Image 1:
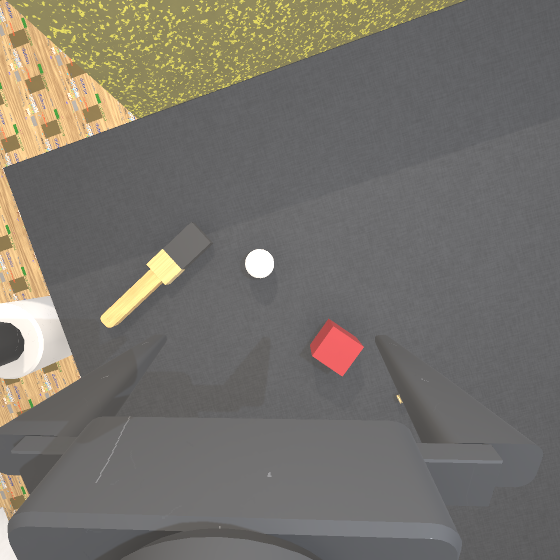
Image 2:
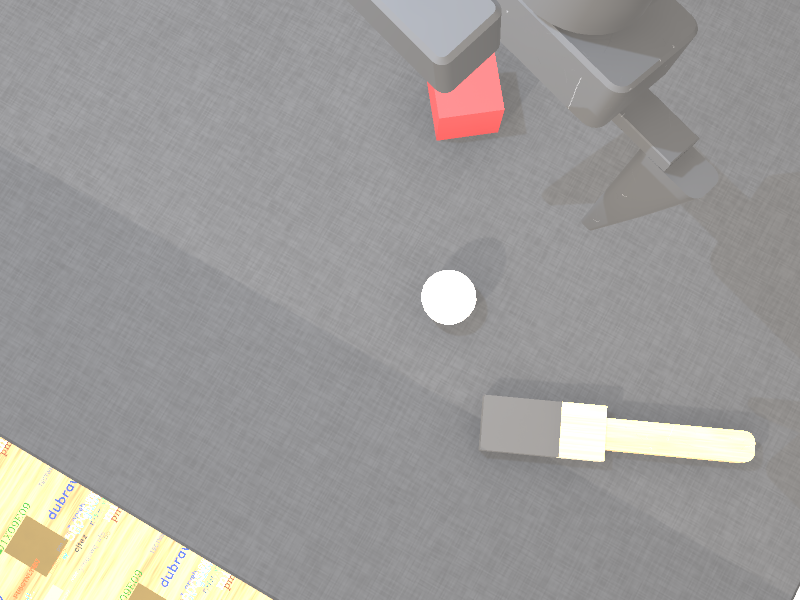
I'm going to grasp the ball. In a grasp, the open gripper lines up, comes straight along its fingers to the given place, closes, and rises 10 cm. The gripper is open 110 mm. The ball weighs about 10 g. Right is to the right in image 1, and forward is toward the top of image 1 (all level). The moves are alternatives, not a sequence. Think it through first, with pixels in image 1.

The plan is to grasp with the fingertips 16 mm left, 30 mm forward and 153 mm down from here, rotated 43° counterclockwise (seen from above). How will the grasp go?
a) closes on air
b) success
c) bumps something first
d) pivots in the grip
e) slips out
Open fingertips: [227, 305] and [303, 232]
Their height above the table: 36 mm
Way in: clear.
Between the pads: nothing. They close 6 mm short of it.
Answer: a

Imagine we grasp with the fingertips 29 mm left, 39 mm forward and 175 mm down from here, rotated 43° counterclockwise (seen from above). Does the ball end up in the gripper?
Open fingertips: [220, 294] and [291, 225]
Their height above the table: 14 mm
Way in: clear.
The fingers overlap it by 19 mm from their tips.
Width at the pads: 30 mm
Once gripped, the pads press on it about 10° from head-on.
Weight: about 10 g
Center of mass: [259, 263]
The pads can hold that.
Answer: Yes
